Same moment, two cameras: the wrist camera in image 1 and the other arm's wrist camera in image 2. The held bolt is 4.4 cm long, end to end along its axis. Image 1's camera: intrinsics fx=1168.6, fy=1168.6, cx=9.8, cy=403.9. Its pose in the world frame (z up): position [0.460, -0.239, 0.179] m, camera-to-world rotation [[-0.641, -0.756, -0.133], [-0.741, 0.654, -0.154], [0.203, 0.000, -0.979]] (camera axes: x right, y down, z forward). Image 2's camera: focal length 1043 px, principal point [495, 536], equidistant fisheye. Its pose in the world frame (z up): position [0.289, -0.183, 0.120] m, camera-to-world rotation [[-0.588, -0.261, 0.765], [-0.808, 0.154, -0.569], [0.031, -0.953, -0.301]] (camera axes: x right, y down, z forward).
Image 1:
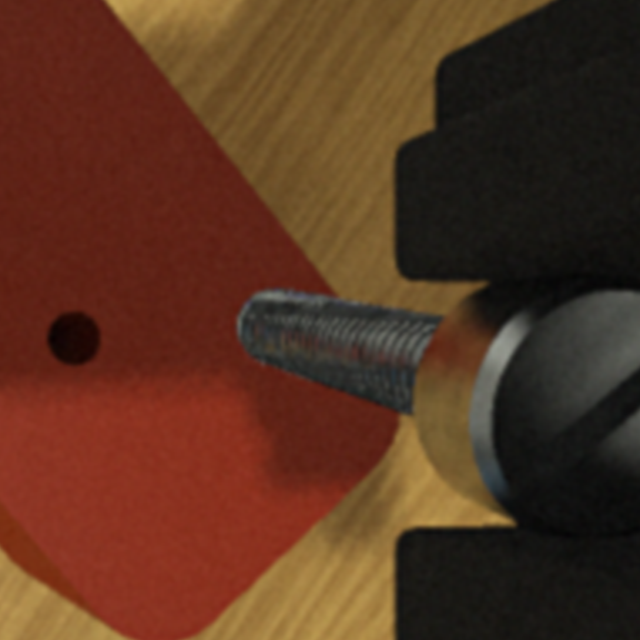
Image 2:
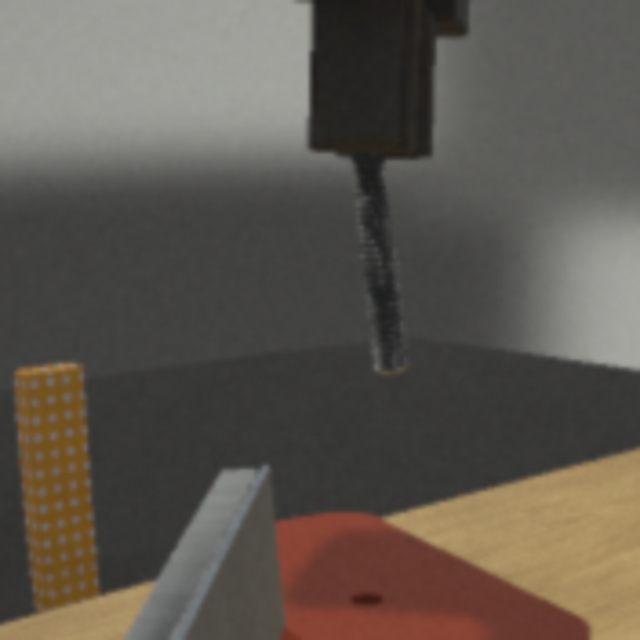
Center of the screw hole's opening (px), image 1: [74, 338]
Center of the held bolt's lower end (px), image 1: [272, 325]
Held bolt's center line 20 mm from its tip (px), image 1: [376, 353]
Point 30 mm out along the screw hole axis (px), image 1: [162, 319]
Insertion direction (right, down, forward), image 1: [-0.20, 0.00, 0.98]
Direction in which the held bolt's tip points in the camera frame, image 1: [-0.10, -0.15, 0.98]
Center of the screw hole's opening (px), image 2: [367, 599]
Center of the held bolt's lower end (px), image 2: [392, 368]
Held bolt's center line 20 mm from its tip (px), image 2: [378, 253]
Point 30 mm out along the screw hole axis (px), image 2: [366, 437]
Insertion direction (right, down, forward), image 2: [-0.03, 0.95, 0.30]
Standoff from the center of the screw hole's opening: 42 mm
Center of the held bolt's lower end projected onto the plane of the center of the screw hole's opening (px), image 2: [391, 603]
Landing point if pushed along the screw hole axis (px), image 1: [114, 350]

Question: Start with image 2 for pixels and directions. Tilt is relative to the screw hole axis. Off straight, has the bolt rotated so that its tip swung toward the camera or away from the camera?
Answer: Away from the camera

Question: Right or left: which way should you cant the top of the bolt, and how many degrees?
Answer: Right, 7 degrees

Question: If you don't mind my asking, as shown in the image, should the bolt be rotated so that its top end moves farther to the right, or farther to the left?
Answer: Its top end should move 7° farther to the right.

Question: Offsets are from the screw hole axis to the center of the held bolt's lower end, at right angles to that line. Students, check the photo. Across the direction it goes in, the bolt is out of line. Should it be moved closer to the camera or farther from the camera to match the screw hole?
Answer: Farther

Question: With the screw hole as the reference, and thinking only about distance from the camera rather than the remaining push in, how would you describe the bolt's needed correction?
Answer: Further from the camera

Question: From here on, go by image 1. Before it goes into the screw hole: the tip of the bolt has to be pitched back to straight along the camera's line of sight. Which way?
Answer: Toward the lens

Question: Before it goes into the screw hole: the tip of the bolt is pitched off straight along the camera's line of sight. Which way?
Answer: Away from the lens

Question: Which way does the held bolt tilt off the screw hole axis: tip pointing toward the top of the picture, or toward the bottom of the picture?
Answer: Up

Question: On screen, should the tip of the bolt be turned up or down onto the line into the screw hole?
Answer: down
